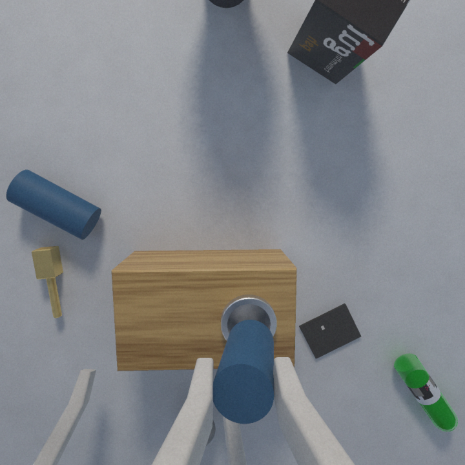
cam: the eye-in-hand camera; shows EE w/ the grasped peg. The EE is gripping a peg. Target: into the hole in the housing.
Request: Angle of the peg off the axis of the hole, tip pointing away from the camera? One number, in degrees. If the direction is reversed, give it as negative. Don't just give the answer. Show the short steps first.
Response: Tip at (250, 341)
30 mm back along its center line: (245, 374)
If it were straight, that would be at (257, 379)
The difference has a component of 6.8 px towards the camera
At about 2.58 px/mm, that's 6.8 / 2.58 = 2.6 mm
Its tail end leans asin(2.6 / 30) = 5° that way, so its tip points away from the camera
Answer: 5
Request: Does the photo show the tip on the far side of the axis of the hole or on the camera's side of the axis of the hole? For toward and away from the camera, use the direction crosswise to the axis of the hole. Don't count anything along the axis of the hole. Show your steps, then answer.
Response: Tip at (250, 341), hole at (248, 324)
Gap along the axis ≈ 11.2 mm
Pushed straight in, it lands at (248, 331)
Its miss has a component of 6.2 px away from the camera
Scale that way ≈ 2.01 px/mm
Offset = 6.2 / 2.01 = 3.1 mm
Answer: Far side
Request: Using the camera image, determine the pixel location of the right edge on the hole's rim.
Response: (270, 320)
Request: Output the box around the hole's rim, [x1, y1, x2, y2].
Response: [227, 304, 270, 345]
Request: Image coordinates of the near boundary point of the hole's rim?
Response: (245, 304)
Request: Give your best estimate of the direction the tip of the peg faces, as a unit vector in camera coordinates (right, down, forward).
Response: [0.12, -0.09, 0.99]
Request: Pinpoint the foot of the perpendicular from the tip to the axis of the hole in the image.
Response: (250, 335)
